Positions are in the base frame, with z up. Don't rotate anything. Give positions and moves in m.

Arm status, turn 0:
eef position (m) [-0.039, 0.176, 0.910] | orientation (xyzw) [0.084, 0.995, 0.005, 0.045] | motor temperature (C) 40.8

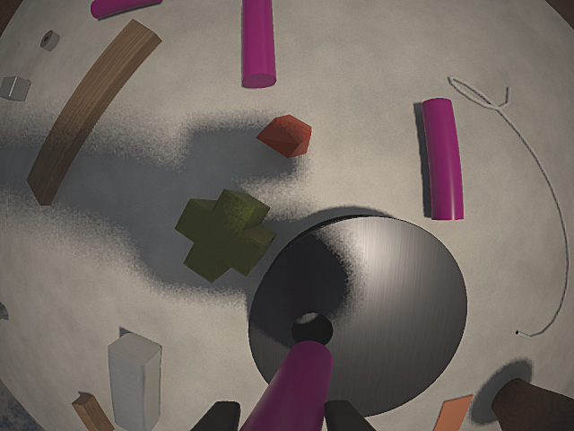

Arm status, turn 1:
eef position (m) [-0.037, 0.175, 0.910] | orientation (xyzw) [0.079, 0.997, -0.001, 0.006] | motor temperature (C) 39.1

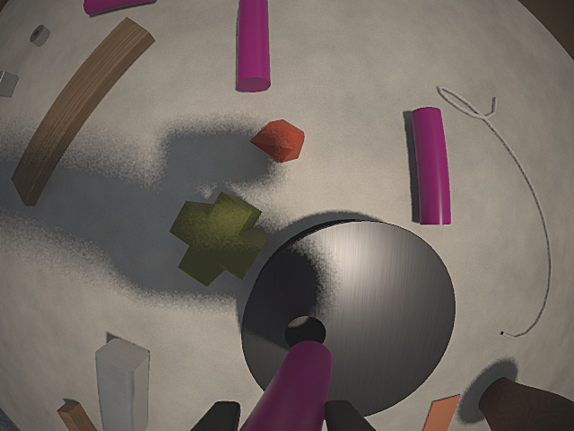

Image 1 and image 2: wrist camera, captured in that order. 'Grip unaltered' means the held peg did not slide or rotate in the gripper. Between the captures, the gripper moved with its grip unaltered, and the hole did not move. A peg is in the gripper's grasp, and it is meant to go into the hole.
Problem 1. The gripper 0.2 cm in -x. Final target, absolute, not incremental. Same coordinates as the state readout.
[-0.039, 0.175, 0.910]

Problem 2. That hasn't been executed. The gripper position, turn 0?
[-0.039, 0.176, 0.910]

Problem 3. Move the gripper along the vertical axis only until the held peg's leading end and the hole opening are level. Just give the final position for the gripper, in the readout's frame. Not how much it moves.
[-0.037, 0.175, 0.888]
